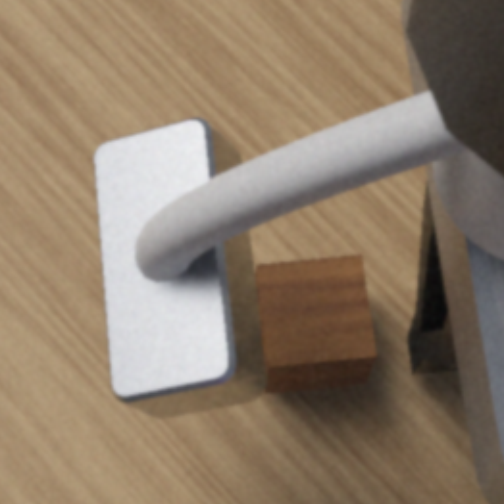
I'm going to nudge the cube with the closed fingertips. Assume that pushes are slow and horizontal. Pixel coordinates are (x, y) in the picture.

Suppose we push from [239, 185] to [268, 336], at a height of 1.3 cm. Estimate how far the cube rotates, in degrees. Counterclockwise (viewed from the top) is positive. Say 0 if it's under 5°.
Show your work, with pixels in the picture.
In the picture, it goes mostly down.
The center of mass is at [312, 325].
The push's line passes left of the center of mass.
Pushing down, left of the center of mass, turns it counterclockwise.
Answer: 26
